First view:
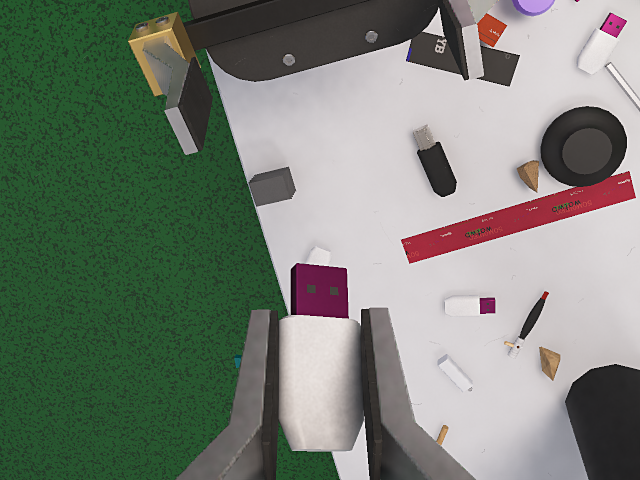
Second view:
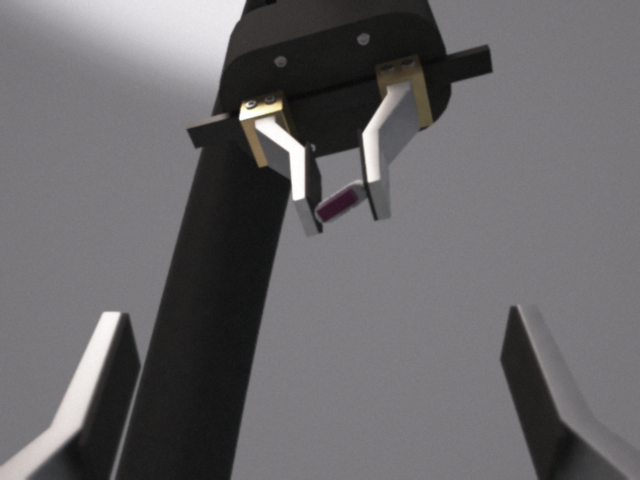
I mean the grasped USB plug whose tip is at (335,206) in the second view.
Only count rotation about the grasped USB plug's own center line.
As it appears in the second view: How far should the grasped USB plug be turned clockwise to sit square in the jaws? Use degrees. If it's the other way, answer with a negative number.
20

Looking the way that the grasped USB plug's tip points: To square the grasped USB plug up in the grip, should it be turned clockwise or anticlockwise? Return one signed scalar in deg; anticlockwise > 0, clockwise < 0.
20
